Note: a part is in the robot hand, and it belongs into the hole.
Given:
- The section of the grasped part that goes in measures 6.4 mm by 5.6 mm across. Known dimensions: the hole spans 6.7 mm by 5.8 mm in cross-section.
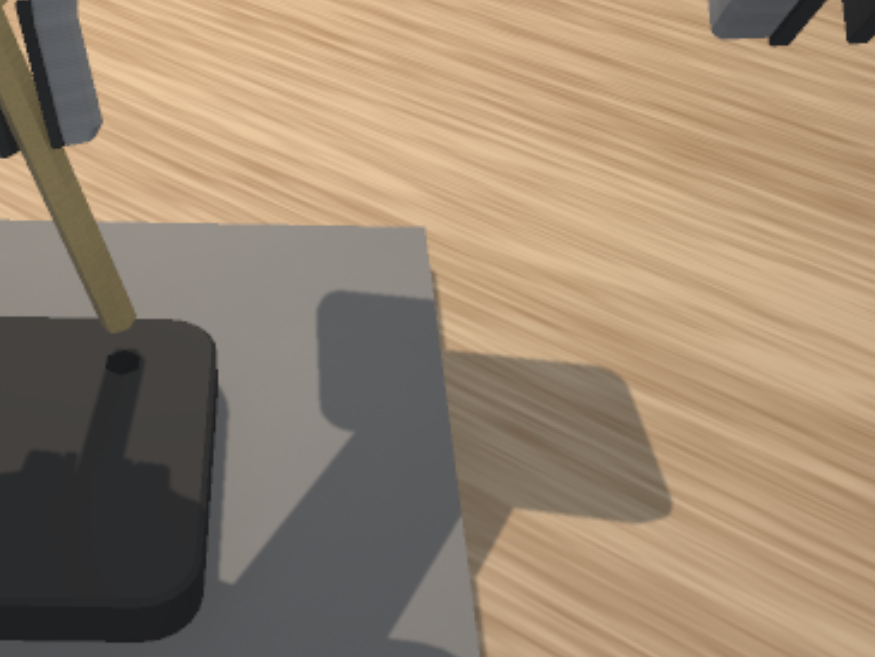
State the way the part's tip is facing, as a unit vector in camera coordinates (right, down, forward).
[0.24, 0.70, 0.67]
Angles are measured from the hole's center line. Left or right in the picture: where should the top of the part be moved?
Right
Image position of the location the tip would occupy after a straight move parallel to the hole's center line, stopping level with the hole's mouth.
(122, 345)
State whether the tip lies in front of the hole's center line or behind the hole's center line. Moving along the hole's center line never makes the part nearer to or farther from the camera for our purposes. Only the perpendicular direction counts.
Behind
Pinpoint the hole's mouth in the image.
(122, 362)
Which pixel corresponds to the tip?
(120, 323)
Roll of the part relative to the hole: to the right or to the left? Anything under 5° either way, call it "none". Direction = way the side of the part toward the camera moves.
Left
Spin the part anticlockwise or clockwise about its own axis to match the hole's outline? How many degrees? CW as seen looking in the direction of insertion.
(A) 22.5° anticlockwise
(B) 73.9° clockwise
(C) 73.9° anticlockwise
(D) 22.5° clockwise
A
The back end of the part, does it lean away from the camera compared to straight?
Yes
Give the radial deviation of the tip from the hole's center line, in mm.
4 mm
